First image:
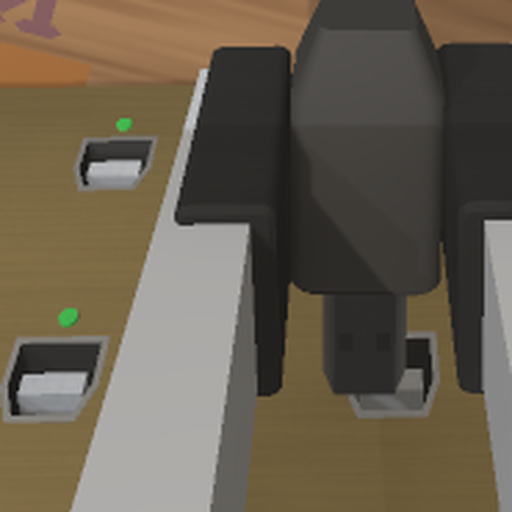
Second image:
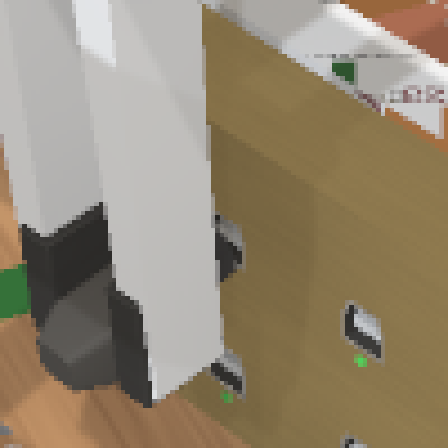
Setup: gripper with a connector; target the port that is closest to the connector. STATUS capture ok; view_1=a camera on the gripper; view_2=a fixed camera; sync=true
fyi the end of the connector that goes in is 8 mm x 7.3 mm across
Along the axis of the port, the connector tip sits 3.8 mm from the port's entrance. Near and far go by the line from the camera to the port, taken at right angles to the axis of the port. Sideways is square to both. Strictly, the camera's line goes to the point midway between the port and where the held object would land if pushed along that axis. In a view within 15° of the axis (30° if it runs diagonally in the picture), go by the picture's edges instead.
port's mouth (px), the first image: x=390, y=373
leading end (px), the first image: x=363, y=366
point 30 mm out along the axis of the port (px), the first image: x=389, y=128
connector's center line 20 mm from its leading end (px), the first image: x=365, y=174
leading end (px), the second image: x=219, y=244
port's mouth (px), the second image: x=225, y=238
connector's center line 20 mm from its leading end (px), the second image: x=130, y=310
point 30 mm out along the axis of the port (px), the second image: x=91, y=315
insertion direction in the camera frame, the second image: [0.70, -0.37, 0.62]
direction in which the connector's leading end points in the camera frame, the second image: [0.71, -0.51, 0.49]
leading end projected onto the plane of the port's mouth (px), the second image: x=236, y=234
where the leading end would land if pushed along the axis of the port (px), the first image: x=364, y=395

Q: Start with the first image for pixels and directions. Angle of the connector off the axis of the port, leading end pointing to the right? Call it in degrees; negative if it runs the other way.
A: -1

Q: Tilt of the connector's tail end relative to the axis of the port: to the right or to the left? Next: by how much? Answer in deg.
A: 1 degree right

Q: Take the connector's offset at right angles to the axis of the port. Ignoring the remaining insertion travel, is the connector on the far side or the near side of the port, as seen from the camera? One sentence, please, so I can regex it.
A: It is on the near side.

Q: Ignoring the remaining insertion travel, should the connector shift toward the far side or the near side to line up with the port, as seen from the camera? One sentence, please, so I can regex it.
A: It should shift toward the far side.

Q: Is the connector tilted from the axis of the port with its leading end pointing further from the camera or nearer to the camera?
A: nearer

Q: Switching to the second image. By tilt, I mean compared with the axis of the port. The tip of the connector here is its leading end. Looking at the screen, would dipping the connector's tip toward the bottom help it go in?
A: Yes

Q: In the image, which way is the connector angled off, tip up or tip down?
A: Tip up
